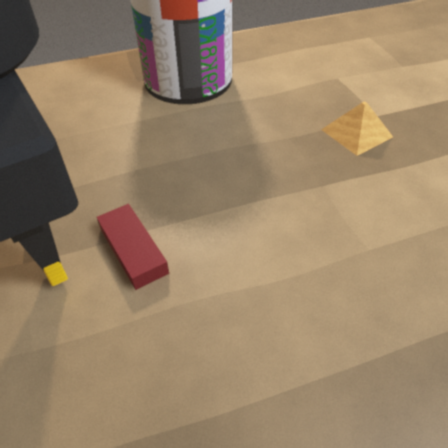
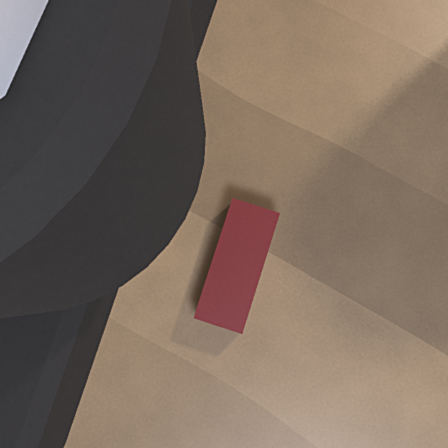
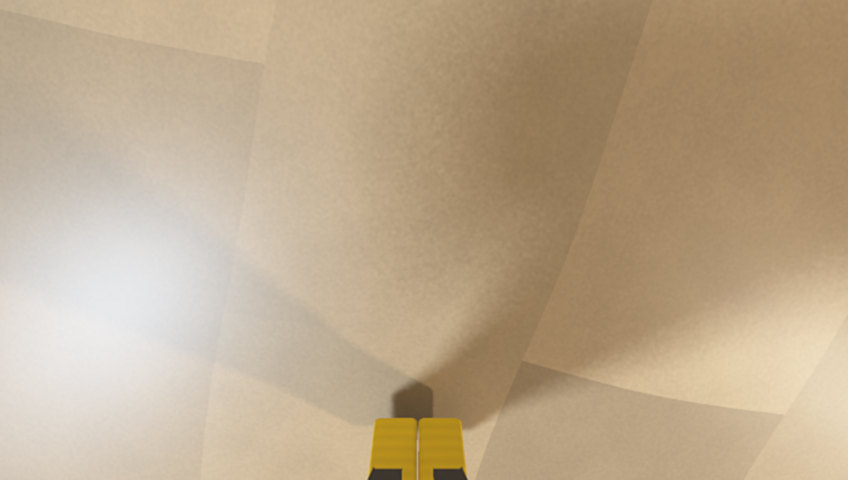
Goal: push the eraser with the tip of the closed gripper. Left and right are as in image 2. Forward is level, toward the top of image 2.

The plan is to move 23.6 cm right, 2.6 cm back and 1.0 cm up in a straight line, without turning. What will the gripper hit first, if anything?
The eraser
